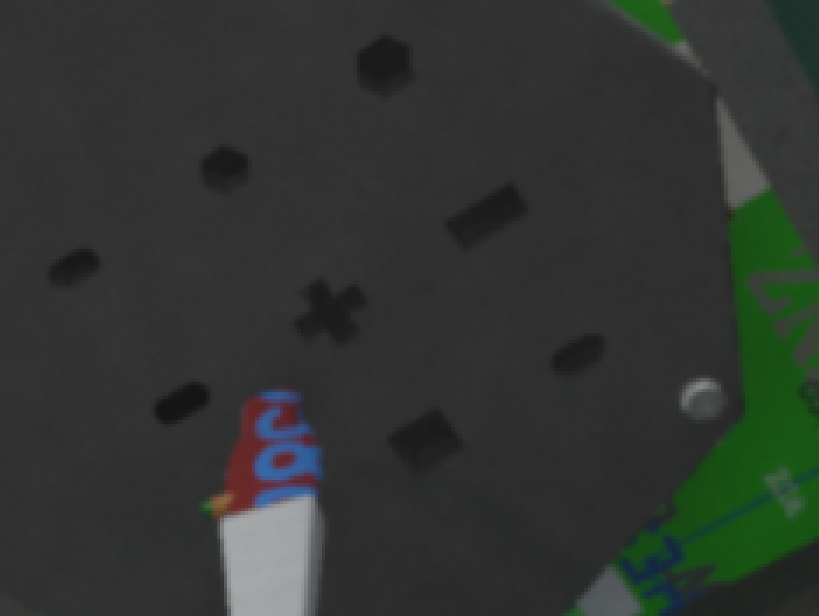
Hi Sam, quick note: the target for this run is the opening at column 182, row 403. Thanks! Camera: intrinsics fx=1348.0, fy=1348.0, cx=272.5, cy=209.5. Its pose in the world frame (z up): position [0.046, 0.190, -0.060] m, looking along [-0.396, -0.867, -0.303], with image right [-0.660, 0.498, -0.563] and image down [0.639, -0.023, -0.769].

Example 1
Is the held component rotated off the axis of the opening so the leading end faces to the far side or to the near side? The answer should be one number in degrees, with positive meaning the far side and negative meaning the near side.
0
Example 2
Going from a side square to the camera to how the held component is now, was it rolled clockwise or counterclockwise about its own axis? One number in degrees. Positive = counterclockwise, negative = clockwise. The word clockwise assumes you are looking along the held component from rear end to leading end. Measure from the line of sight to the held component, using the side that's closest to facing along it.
18
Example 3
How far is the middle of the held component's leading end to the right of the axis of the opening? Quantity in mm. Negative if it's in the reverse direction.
13.3
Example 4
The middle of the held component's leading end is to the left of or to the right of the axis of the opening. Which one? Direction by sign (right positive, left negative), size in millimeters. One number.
13.3
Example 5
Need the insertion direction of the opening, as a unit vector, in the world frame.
[-0.60, -0.80, 0.00]
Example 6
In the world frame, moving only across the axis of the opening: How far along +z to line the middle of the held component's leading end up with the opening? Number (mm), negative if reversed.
6.3
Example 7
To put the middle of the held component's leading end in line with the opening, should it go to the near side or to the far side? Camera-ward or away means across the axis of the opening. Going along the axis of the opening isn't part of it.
Far side
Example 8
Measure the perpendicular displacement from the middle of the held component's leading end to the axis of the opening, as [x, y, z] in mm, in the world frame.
[9.6, -7.2, 6.3]
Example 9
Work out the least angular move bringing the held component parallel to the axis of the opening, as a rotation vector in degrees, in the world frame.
[0, 0, 0]
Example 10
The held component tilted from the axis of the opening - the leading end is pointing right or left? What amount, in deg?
0 degrees
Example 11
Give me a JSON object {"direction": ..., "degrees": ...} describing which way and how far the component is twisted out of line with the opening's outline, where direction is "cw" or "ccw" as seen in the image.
{"direction": "cw", "degrees": 16}
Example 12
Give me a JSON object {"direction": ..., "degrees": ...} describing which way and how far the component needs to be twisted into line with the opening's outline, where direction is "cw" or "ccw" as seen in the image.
{"direction": "ccw", "degrees": 16}
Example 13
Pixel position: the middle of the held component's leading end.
[273, 404]
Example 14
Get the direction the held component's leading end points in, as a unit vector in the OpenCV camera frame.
[0.00, -0.37, 0.93]
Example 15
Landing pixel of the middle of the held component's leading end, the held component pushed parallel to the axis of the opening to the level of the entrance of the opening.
[273, 394]
